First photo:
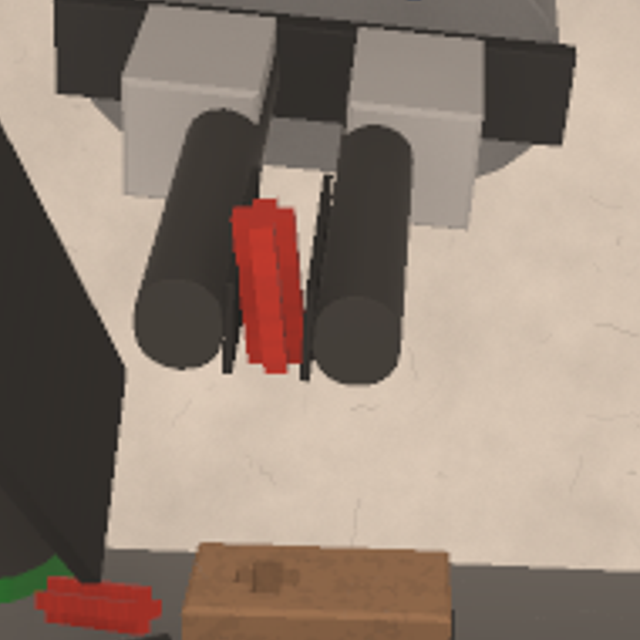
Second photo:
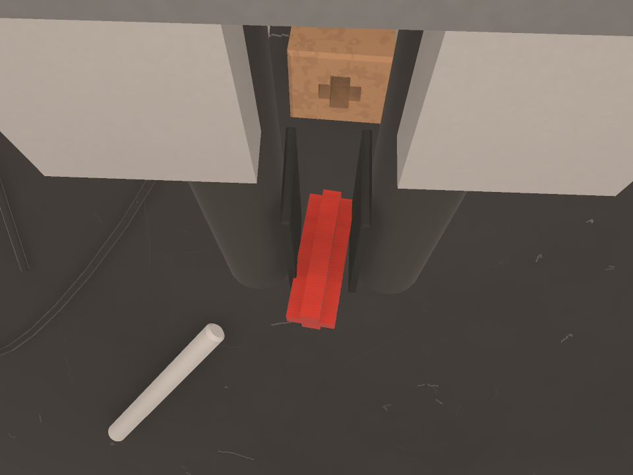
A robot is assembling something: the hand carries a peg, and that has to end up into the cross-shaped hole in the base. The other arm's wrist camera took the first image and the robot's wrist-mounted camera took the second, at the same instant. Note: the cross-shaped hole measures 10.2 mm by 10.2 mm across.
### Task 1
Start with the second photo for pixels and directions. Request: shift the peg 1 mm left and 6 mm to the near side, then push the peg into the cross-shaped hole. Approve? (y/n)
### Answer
No. That move goes the wrong way. Tilt the peg's tail end 4° right and 10° to the near side, pivoting on its tip. Shift the peg 1 mm left and 6 mm to the far side. Then push it straight in.

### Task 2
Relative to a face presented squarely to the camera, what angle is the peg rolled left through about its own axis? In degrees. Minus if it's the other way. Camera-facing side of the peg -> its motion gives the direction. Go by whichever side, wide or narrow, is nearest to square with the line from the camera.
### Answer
+4
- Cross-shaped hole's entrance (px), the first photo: [267, 576]
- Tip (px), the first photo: [278, 357]
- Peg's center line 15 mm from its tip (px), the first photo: [269, 273]
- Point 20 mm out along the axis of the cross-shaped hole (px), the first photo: [267, 465]
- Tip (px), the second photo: [332, 200]
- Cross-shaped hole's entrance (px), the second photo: [339, 92]
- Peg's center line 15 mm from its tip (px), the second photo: [319, 271]
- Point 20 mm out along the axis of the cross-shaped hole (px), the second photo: [332, 157]
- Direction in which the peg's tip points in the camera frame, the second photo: [0.17, -0.92, 0.35]
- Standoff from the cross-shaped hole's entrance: 36 mm
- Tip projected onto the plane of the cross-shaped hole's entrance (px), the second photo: [345, 74]
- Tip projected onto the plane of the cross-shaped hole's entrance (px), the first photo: [277, 558]

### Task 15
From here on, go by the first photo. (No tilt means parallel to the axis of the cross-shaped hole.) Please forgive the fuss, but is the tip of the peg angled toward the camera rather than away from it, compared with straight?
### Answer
No

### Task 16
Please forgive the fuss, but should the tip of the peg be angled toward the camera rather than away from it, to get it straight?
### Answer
Yes

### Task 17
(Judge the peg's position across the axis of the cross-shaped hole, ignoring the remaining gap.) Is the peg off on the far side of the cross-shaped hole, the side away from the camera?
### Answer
Yes

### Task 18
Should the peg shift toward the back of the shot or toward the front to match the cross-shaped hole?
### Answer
Toward the front

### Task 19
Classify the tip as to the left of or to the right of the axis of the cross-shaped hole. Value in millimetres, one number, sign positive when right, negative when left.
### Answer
+2

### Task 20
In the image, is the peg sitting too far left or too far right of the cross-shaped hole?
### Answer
Right
